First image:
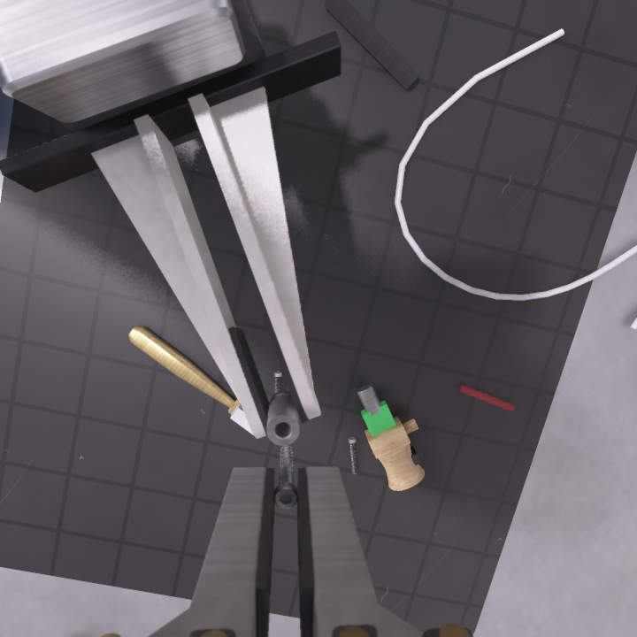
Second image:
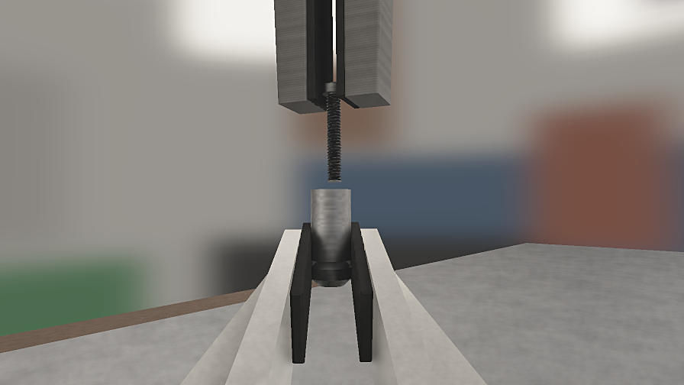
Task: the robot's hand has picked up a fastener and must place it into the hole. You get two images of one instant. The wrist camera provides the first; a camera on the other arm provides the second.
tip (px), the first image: [286, 451]
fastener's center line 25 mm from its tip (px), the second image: [333, 89]
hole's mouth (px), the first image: [283, 430]

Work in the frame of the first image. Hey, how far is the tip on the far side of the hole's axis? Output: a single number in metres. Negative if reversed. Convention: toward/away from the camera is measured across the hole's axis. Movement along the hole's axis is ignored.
0.0057

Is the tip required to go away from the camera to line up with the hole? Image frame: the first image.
no
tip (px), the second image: [334, 181]

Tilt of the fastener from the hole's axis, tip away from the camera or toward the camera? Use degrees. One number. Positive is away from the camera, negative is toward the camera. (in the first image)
0.0
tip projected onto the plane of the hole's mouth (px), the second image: [334, 190]
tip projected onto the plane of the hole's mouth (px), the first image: [286, 447]
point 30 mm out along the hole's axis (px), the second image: [329, 73]
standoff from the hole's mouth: 0.0024 m
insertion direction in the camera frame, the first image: [-0.06, -0.20, 0.98]
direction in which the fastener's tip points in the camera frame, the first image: [-0.06, -0.20, 0.98]
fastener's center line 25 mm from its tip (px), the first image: [285, 495]
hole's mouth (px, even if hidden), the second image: [330, 189]
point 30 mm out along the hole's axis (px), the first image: [281, 480]
